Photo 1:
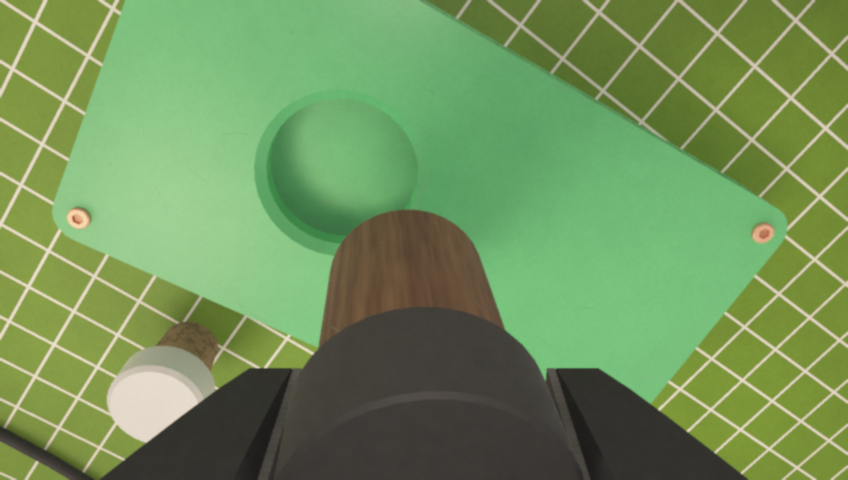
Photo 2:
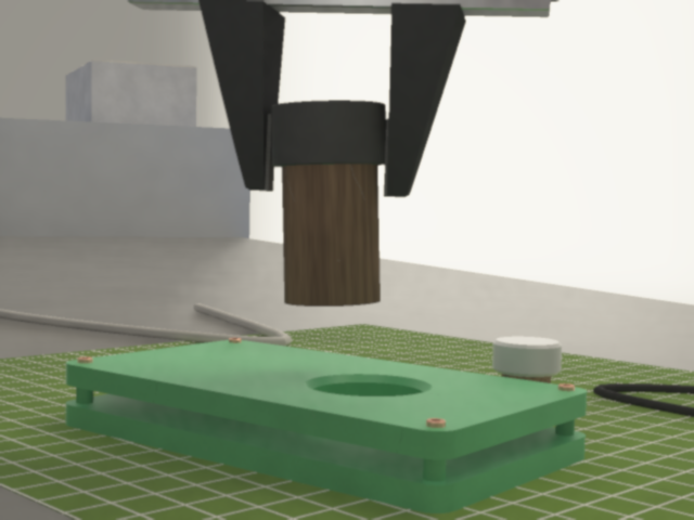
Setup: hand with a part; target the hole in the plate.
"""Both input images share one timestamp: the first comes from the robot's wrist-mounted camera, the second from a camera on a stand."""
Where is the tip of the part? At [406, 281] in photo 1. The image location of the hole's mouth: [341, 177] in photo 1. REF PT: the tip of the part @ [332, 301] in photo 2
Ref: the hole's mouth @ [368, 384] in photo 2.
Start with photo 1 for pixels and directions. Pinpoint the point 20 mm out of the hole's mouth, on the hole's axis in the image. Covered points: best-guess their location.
[331, 213]

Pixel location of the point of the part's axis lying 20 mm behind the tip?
[412, 342]

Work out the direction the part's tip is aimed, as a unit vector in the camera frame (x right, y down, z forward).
[-0.07, -0.39, 0.92]

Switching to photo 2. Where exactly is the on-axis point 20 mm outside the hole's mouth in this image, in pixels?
[370, 310]

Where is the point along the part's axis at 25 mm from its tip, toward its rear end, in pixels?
[330, 212]

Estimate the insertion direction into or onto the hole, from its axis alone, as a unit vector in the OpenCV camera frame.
[-0.02, 1.00, 0.06]

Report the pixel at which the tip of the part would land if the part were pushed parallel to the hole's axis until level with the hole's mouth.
[330, 374]

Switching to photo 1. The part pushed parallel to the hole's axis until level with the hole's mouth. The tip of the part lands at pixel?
[406, 236]

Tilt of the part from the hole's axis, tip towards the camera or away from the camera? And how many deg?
1° away

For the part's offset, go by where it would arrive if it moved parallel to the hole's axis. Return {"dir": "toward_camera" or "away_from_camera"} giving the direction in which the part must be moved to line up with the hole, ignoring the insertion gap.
{"dir": "toward_camera"}

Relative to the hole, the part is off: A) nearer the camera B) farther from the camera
B

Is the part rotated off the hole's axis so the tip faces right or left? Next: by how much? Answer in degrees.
2° left
